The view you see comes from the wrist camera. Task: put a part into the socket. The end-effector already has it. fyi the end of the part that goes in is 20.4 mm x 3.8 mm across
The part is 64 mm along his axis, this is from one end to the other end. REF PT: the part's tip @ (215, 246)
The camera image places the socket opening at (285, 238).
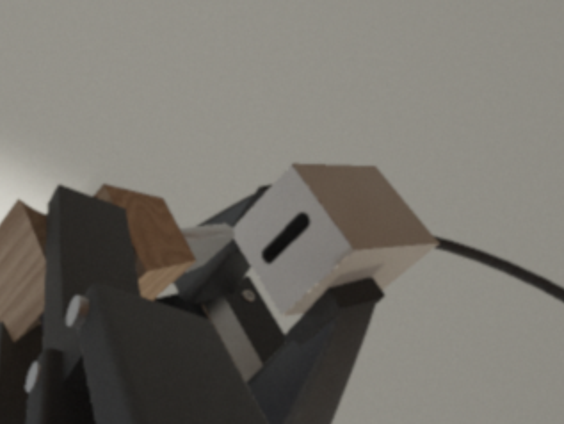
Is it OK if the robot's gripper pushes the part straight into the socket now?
Not yet. Swing the part's tail end 2.5° up in the image and 2.4° away from the camera, pivoting on its tip. Roll it 4.6° counterclockwise, as seen from its tail end. Shift the part 1.1 mm up in the image and 2.1 mm towards the camera. Then push it straight in.
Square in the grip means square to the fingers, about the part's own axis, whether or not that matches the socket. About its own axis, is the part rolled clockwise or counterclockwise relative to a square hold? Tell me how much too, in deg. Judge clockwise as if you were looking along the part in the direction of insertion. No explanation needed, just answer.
clockwise, 12.9°
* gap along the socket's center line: 26.6 mm
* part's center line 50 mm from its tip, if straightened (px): (61, 256)
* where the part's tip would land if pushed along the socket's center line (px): (279, 242)
